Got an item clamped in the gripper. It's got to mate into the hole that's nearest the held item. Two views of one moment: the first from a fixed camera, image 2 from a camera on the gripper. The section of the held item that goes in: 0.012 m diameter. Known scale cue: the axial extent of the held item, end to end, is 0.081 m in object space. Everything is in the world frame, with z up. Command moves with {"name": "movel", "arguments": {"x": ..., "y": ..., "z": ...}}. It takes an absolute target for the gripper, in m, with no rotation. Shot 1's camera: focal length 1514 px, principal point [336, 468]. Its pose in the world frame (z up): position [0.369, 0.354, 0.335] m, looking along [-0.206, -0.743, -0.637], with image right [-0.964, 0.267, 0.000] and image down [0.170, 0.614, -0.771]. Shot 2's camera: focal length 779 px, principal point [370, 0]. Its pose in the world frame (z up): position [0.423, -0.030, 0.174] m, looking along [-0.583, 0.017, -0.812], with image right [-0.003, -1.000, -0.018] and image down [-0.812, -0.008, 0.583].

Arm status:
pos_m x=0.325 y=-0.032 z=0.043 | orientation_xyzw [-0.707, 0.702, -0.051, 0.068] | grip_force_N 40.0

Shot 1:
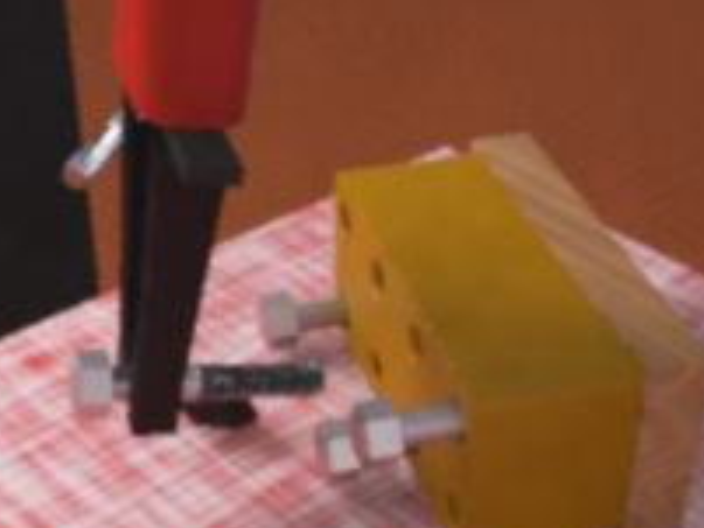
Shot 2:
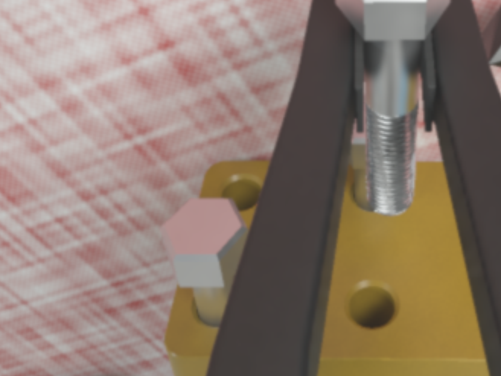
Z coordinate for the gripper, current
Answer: 0.043 m
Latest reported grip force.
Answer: 40.0 N
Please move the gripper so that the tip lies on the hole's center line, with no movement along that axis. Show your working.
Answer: Now at x=0.325 y=-0.032 z=0.043
Move by x=0.000 y=0.005 z=0.011
x: 0.325 + 0.000 = 0.325
y: -0.032 + 0.005 = -0.027
z: 0.043 + 0.011 = 0.054
Answer: {"name": "movel", "arguments": {"x": 0.325, "y": -0.027, "z": 0.054}}
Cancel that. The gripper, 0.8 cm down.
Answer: {"name": "movel", "arguments": {"x": 0.325, "y": -0.032, "z": 0.035}}
